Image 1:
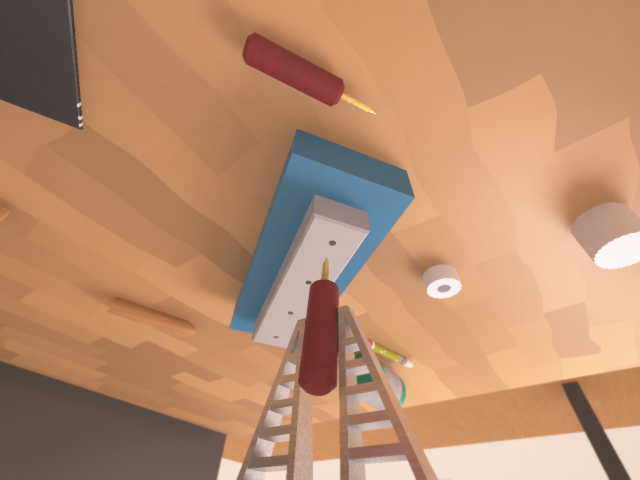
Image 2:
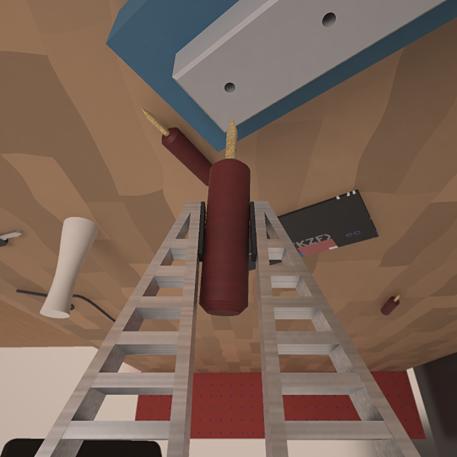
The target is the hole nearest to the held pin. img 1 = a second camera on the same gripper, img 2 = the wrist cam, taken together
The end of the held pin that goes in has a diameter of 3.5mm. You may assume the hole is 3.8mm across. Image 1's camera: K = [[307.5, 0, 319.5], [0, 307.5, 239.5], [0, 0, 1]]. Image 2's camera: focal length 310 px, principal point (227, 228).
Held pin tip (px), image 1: (326, 257)
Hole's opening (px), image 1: (332, 243)
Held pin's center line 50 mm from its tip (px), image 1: (319, 352)
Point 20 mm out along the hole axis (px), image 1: (332, 274)
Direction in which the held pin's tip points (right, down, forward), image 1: [0.06, -0.59, 0.80]
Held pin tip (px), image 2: (232, 119)
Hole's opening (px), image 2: (229, 87)
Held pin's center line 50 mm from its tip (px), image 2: (225, 263)
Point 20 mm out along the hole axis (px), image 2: (230, 126)
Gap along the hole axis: 12 mm
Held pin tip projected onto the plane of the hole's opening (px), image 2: (232, 96)
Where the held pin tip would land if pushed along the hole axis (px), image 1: (327, 239)

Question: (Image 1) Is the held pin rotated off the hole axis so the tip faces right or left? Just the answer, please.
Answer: Right

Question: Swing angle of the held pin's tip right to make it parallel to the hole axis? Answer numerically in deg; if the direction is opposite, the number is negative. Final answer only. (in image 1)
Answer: -2

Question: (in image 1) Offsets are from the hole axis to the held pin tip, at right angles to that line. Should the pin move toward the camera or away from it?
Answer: away

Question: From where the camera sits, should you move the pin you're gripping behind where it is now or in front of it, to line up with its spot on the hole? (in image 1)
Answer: Behind

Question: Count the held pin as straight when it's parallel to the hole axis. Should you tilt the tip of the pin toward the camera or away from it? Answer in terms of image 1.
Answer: toward

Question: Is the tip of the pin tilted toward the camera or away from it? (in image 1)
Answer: away
